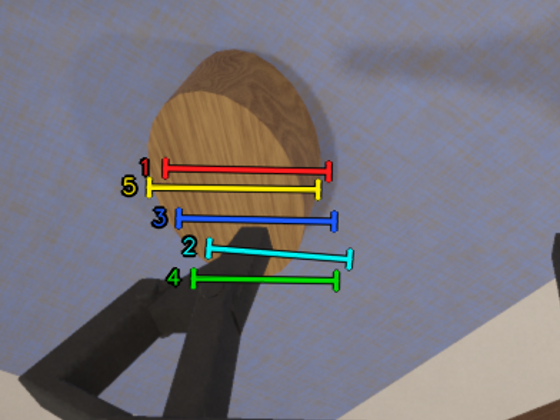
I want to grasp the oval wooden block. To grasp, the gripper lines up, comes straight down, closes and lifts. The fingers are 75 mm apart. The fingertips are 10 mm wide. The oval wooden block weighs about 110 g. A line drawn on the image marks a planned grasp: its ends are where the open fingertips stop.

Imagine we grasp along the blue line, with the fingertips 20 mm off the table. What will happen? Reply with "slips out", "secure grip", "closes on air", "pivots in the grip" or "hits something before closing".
secure grip
